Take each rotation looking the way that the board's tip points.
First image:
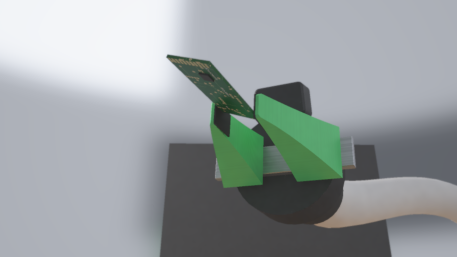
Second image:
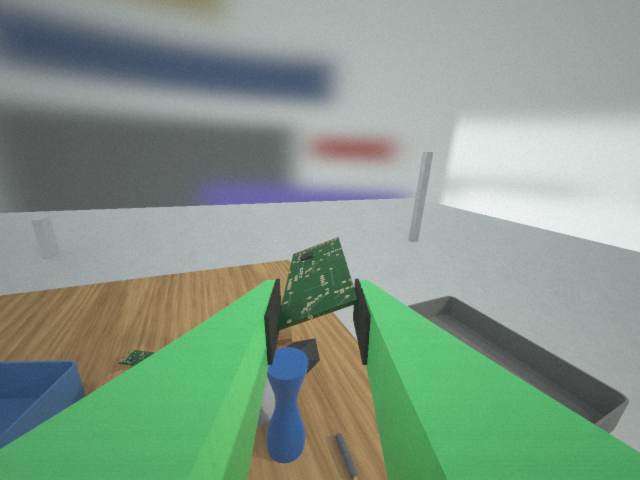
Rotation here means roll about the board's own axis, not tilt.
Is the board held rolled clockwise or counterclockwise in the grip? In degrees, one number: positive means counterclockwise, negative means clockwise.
+21.3
